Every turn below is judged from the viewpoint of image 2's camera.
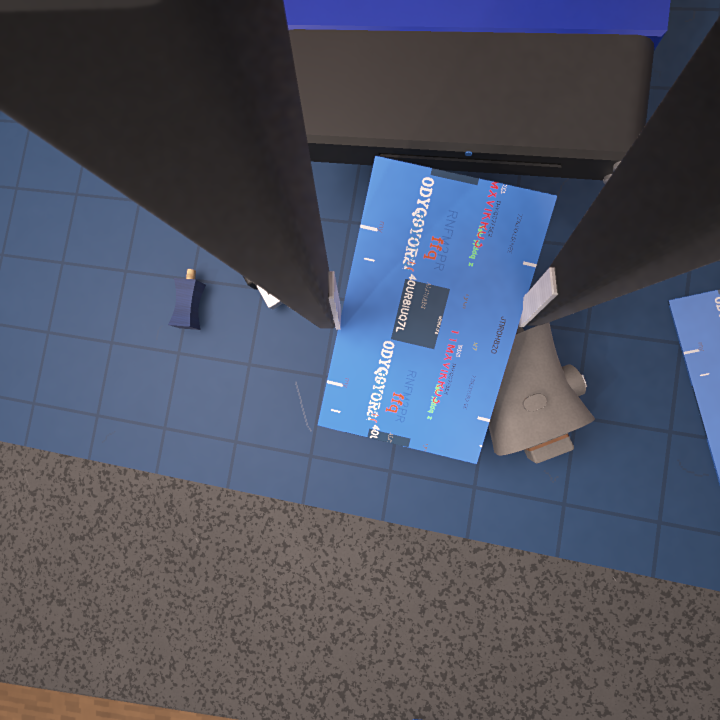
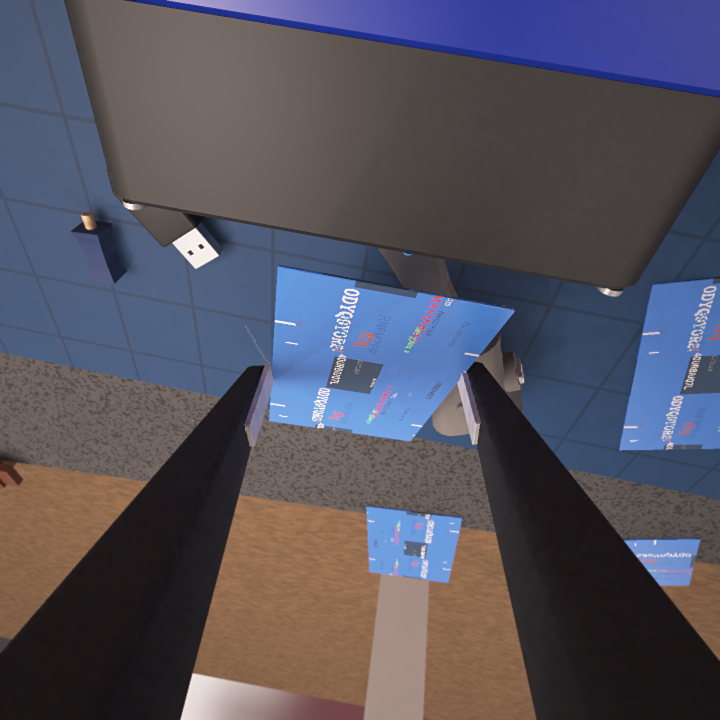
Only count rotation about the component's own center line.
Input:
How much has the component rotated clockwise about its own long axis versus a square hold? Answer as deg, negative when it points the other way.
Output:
4
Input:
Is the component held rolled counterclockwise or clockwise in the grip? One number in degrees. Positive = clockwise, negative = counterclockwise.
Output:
4
